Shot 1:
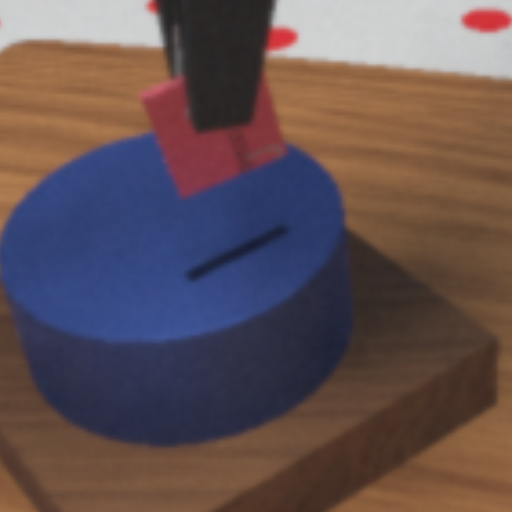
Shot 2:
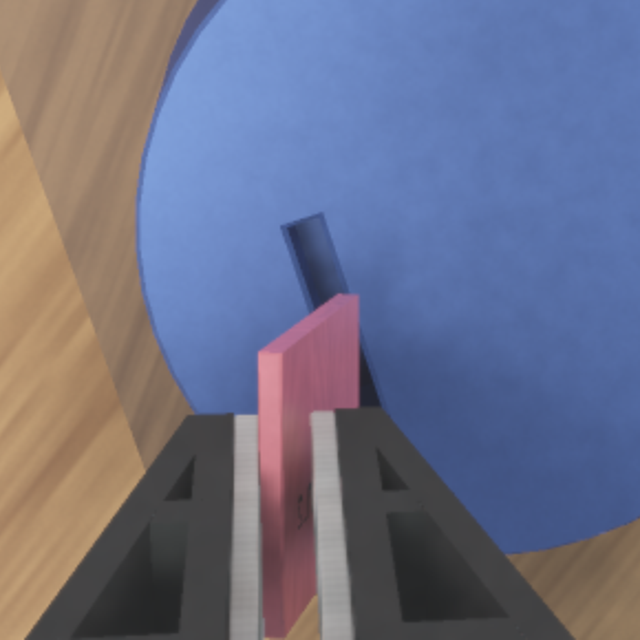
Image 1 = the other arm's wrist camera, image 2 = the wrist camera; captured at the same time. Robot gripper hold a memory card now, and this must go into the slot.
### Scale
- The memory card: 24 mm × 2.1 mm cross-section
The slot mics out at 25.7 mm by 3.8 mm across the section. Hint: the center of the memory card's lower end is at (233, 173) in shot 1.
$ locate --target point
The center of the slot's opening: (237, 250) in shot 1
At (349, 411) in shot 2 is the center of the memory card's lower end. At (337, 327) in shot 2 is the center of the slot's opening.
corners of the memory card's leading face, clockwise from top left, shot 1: (178, 192), (284, 147), (287, 154), (181, 199)
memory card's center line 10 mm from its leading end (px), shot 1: (223, 143)
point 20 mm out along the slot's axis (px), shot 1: (225, 175)
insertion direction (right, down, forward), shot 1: [0.09, 0.76, 0.65]
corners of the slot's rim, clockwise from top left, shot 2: (286, 229), (319, 218), (386, 423), (355, 433)
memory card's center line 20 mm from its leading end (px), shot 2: (303, 460)
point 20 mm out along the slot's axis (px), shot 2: (345, 395)
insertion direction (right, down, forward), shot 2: [-0.05, -0.16, 0.99]
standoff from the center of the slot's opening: 20 mm
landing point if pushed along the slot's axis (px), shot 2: (341, 341)
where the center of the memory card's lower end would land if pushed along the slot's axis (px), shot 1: (244, 247)

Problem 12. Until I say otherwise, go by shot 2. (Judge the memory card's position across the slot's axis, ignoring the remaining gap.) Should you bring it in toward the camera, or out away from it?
In toward the camera

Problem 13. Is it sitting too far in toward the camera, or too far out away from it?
Too far out away from it

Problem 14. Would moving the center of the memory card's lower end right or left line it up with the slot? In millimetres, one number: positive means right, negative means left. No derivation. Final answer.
0

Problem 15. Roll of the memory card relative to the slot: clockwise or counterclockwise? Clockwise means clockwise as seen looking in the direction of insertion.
clockwise

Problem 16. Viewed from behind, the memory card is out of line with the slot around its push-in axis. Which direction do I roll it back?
Counterclockwise

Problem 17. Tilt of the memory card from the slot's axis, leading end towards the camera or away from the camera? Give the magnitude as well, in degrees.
12° away

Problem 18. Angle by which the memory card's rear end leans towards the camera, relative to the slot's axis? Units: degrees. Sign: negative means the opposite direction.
12

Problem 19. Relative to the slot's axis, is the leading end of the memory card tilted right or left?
right

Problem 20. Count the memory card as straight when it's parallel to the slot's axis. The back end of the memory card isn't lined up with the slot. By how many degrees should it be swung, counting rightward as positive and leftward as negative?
+13°
